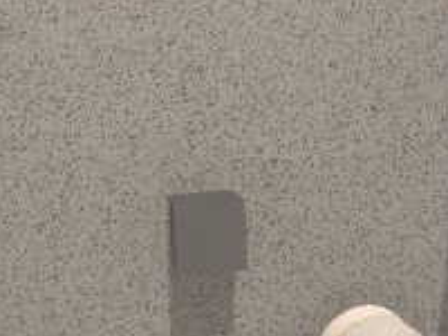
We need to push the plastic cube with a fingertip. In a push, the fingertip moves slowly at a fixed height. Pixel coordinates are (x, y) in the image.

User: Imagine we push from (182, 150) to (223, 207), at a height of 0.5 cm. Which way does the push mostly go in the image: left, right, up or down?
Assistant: down

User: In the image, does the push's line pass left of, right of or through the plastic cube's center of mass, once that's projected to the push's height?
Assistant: Right of it

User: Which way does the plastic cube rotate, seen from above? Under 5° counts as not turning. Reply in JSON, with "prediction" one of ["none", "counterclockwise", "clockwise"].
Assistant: {"prediction": "clockwise"}
